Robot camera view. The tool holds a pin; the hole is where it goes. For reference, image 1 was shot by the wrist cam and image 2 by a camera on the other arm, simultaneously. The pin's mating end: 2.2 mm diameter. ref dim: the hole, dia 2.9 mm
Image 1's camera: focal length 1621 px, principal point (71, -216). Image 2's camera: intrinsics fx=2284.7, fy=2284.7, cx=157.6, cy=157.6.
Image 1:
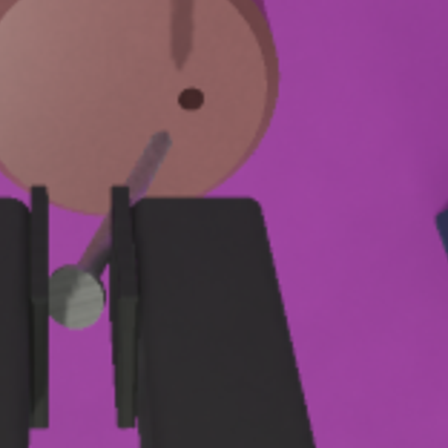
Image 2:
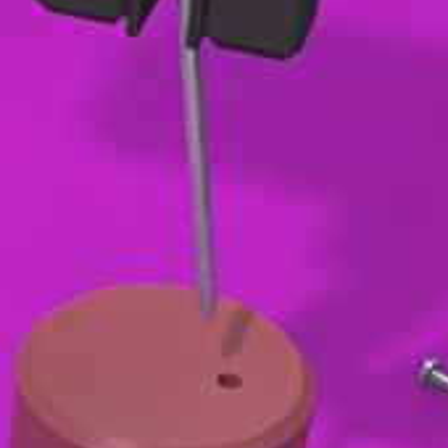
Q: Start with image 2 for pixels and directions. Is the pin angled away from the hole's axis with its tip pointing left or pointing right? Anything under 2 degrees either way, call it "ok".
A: right
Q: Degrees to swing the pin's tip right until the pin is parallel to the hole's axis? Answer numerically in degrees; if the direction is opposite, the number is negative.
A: -11.3
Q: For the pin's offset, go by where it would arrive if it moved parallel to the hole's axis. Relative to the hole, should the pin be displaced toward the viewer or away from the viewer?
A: Toward the viewer
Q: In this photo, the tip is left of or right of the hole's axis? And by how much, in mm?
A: 3.1 mm left
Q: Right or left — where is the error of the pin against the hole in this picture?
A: Left
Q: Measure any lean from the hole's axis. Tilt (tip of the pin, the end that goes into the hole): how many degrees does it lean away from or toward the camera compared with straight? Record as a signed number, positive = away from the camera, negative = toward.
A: -17.6°
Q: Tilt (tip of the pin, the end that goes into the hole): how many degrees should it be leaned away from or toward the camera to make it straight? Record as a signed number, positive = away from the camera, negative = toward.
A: 17.6°
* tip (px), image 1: (166, 132)
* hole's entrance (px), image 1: (191, 99)
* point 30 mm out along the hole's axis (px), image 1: (218, 272)
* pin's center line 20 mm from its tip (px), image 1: (131, 194)
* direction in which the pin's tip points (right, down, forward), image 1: [0.22, -0.08, 0.97]
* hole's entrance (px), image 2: (229, 380)
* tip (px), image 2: (209, 325)
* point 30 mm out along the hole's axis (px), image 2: (260, 160)
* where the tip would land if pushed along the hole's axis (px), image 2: (203, 373)
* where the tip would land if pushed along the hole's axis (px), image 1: (162, 97)
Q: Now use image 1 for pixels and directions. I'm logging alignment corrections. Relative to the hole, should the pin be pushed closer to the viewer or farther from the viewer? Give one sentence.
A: It should be pushed farther from the viewer.
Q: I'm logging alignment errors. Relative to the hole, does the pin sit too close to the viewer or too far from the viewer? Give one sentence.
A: It sits too close to the viewer.
